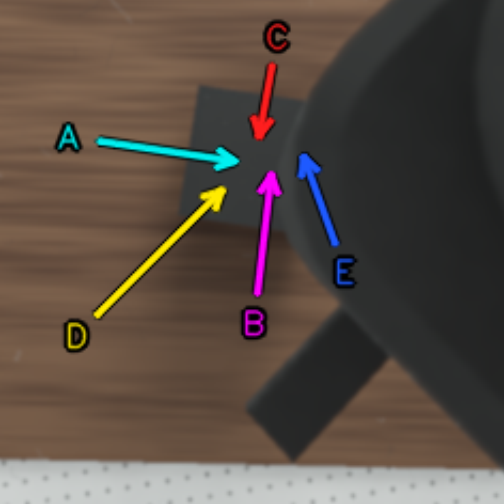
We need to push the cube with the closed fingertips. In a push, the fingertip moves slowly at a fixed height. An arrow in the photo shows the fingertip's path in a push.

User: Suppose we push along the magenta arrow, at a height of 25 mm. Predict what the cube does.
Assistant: It slides, and turns counterclockwise by about 25° (seen from above).

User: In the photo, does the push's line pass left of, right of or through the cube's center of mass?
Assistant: Right of it

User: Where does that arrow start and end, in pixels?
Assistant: From (257, 293) to (271, 175)
